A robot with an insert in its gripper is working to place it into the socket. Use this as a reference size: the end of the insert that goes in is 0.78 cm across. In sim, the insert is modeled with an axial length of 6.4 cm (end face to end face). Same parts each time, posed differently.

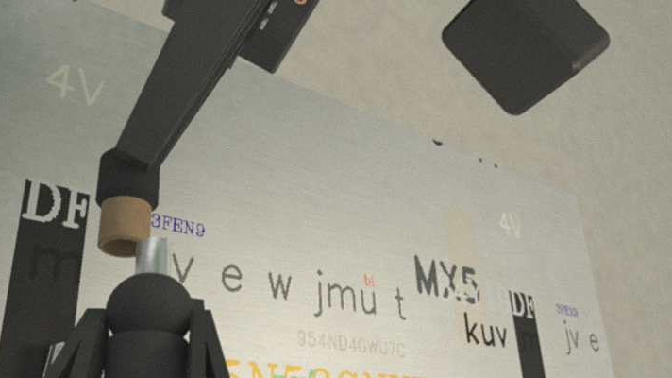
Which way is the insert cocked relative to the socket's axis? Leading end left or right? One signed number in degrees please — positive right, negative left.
0.9
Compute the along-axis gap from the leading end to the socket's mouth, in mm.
0.2 mm

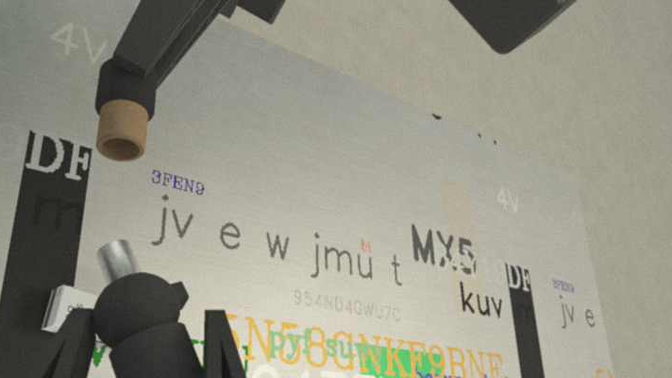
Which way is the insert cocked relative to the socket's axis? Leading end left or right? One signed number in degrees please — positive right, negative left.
-23.4
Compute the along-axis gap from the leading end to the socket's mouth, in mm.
24.4 mm

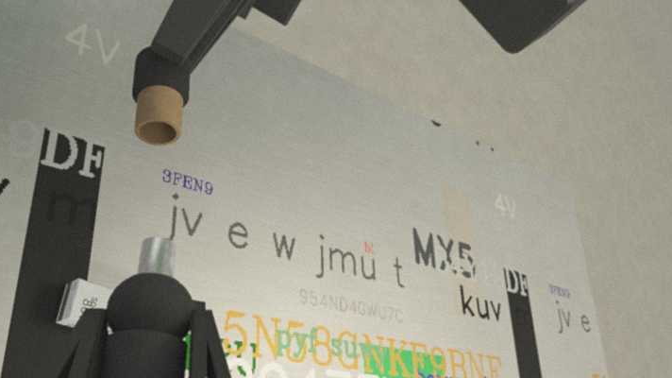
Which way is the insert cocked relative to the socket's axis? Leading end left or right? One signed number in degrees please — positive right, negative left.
2.9
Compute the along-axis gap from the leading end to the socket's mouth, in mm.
29.5 mm

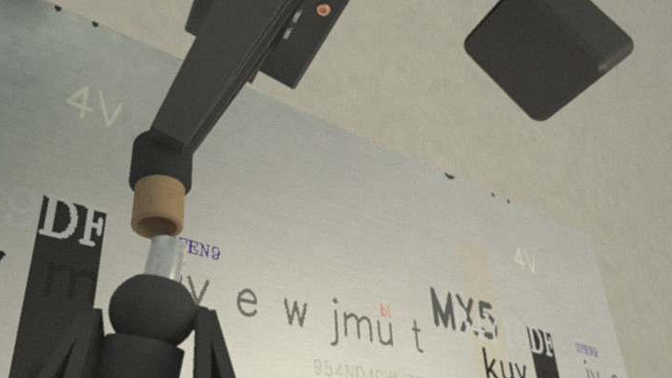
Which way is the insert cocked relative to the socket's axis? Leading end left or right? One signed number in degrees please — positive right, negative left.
9.2
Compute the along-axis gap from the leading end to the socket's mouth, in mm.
3.6 mm

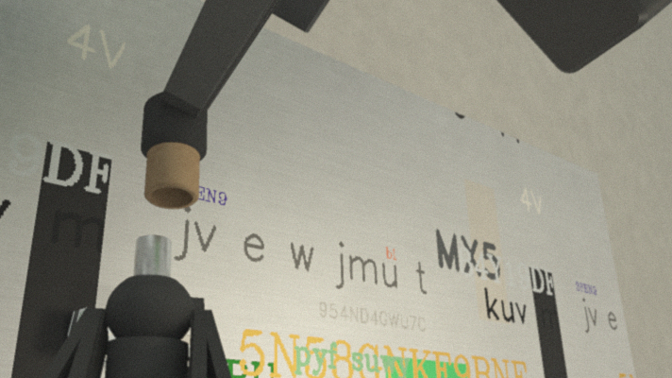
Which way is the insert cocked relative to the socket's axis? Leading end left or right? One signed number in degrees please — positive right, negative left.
-0.5
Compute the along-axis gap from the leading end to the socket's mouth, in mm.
6.5 mm

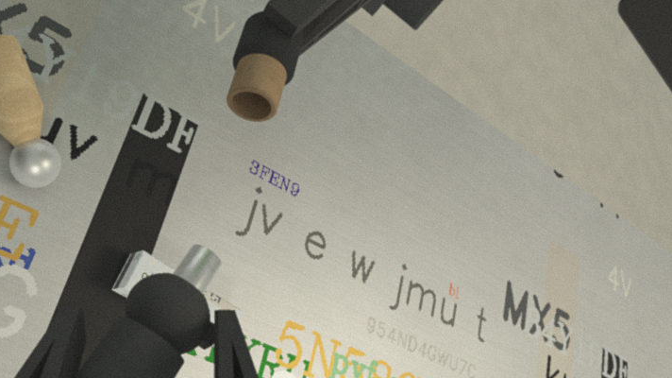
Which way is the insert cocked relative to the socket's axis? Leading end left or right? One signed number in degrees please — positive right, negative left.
15.6
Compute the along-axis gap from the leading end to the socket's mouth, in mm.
29.7 mm

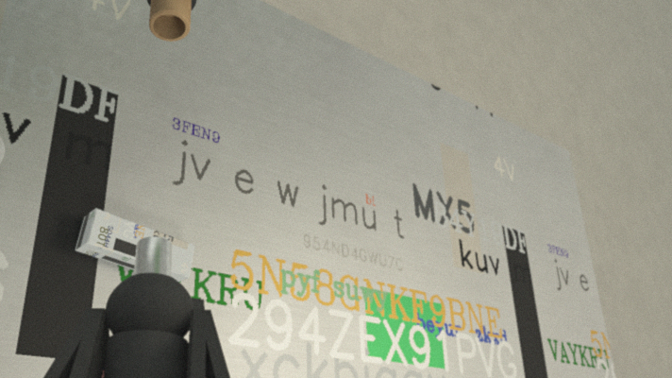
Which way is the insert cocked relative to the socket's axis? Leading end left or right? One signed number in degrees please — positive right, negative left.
0.0
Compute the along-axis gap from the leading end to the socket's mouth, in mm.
66.5 mm
